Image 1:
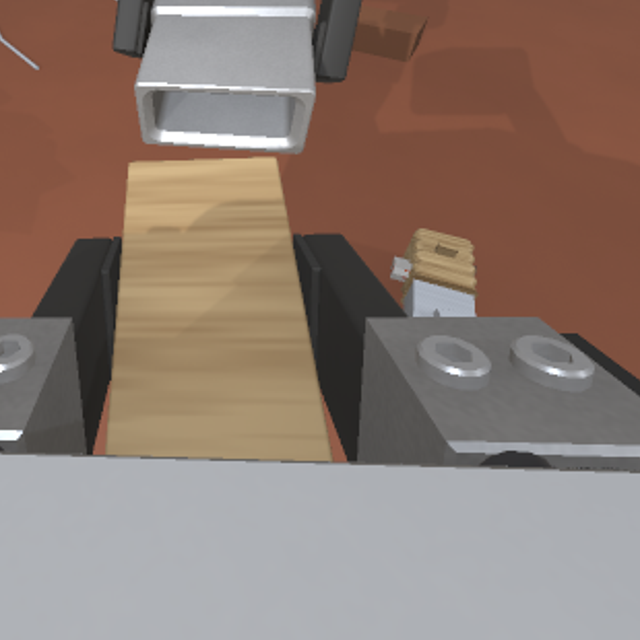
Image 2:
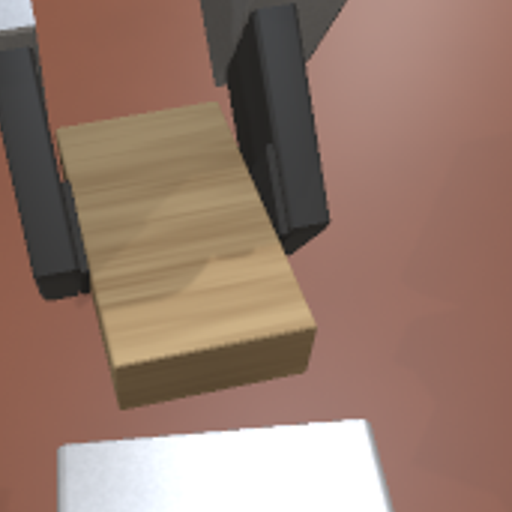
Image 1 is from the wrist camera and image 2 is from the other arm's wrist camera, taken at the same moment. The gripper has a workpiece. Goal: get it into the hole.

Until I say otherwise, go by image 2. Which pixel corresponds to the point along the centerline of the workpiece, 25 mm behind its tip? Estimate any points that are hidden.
[177, 256]
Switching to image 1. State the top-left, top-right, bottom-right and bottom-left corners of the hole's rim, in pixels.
[149, 96], [297, 103], [289, 144], [154, 136]
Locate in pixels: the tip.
[201, 175]
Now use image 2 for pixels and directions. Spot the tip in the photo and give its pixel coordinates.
[215, 370]
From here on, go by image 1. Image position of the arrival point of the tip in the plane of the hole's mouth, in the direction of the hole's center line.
[209, 120]
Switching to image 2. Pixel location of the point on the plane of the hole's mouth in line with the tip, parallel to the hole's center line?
[230, 468]
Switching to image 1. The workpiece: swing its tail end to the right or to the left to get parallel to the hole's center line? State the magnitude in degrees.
8° left
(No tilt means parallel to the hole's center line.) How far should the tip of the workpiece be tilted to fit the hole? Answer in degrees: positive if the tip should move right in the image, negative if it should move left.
+8°
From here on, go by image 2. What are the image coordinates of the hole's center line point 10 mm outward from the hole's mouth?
[202, 411]
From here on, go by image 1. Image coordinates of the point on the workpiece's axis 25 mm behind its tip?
[206, 281]
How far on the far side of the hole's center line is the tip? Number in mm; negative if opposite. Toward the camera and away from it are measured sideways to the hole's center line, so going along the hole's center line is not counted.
0.2
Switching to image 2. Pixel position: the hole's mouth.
[210, 470]
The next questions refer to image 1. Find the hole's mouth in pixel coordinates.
[220, 120]
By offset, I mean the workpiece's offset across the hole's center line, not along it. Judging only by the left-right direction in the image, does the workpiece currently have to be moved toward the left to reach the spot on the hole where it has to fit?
No
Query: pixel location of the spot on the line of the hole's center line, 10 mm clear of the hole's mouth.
[217, 151]
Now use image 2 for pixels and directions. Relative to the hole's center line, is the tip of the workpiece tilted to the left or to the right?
right
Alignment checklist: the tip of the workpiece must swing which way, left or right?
left
